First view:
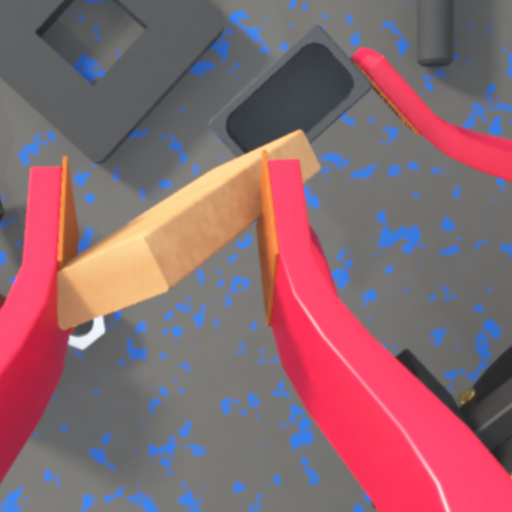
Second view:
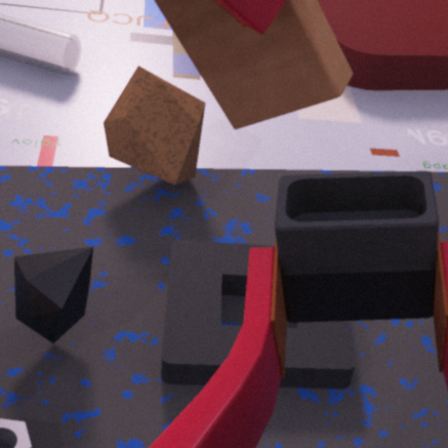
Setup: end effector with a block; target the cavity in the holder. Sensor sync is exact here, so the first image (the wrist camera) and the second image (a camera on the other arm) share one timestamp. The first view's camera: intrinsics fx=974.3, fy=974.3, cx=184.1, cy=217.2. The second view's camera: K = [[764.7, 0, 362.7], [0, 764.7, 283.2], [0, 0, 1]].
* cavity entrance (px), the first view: (289, 105)
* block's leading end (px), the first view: (264, 170)
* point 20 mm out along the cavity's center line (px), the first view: (285, 110)
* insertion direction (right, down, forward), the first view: [0.14, -0.15, 0.98]
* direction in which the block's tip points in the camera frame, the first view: [0.48, -0.33, 0.81]
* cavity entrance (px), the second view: (356, 197)
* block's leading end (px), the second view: (292, 101)
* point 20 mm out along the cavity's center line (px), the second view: (352, 94)
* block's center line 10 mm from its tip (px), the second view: (259, 42)
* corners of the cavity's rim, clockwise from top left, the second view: (287, 179), (422, 174), (428, 217), (284, 222)
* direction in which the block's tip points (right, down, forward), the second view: [0.42, 0.72, 0.56]
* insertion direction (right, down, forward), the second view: [0.02, 0.73, 0.68]
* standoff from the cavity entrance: 22 mm
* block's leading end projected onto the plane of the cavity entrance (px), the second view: (303, 217)
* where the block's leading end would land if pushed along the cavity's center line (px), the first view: (271, 158)
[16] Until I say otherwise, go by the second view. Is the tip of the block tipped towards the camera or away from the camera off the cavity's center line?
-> towards
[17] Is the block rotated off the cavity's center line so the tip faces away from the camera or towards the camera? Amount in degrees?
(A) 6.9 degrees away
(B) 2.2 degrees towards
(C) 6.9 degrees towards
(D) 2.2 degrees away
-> C
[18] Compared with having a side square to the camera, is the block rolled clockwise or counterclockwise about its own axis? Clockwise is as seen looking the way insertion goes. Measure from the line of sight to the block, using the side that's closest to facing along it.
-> clockwise
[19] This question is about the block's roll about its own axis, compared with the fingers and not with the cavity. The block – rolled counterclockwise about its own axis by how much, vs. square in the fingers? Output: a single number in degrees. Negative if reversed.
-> 29.5
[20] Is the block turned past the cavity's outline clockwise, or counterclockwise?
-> clockwise
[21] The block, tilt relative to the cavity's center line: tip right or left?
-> right
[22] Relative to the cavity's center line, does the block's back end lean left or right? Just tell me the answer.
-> left
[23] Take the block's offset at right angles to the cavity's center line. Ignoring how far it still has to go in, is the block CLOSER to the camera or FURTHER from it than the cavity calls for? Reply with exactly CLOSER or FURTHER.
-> CLOSER
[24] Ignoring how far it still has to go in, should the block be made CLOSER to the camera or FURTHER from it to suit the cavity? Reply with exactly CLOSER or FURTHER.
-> FURTHER
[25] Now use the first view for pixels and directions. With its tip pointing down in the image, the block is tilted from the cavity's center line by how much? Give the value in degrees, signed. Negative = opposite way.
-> -11.7
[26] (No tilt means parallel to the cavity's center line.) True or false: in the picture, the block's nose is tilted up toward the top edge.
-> True
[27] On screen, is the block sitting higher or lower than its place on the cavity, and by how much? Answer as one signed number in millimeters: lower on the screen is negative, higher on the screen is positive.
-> -10 mm
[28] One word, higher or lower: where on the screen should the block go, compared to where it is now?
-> higher
